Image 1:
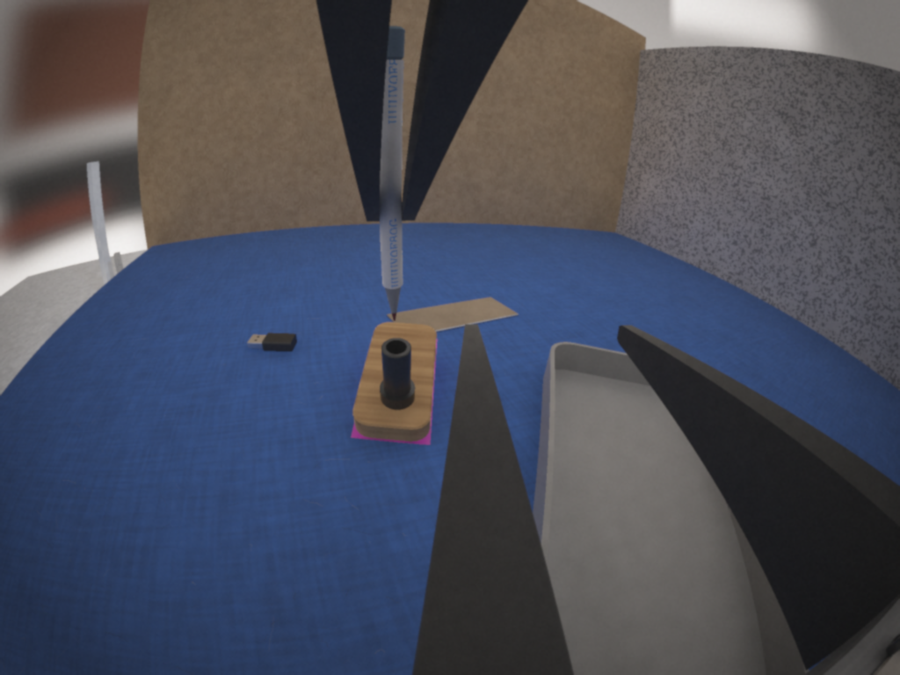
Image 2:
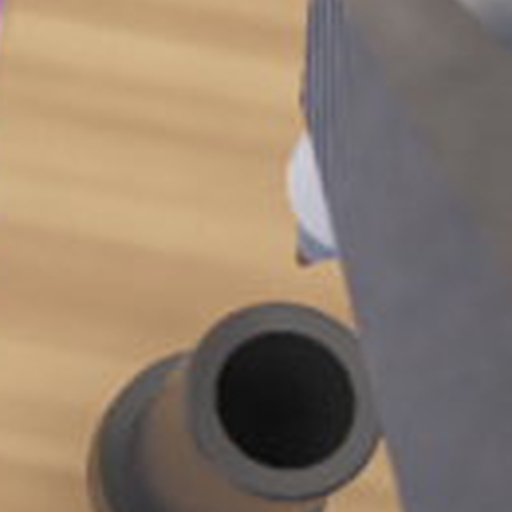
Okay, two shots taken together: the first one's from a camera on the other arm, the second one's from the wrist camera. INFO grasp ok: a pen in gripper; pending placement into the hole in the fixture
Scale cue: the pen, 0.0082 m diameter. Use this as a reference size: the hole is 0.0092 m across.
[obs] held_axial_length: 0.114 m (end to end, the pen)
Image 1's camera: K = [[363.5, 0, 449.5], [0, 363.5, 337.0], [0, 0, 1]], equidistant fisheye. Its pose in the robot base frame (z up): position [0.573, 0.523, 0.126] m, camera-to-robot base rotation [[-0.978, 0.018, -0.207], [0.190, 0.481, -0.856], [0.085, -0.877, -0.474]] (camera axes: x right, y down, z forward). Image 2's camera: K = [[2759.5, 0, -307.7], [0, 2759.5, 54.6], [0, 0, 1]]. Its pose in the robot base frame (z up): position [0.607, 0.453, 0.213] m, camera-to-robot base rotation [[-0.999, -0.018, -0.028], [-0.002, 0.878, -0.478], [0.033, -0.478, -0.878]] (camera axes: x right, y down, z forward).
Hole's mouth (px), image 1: (396, 346)
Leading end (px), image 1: (394, 320)
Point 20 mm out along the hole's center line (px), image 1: (395, 309)
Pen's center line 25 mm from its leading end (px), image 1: (392, 269)
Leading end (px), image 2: (302, 260)
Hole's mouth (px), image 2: (285, 400)
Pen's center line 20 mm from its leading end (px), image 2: (366, 178)
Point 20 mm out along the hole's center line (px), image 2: (354, 337)
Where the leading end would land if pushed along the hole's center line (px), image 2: (274, 292)
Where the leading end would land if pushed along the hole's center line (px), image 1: (394, 336)
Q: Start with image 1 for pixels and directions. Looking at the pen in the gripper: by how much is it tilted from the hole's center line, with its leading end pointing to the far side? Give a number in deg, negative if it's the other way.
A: 0
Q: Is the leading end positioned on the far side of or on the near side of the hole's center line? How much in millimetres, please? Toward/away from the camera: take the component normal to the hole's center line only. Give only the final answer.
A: Far side, 7 mm
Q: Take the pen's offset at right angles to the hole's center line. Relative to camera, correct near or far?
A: Near
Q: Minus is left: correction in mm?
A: 1 mm
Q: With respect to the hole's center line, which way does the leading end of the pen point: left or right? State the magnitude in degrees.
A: Right, 2°
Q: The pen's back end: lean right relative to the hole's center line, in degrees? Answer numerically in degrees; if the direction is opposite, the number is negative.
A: -2
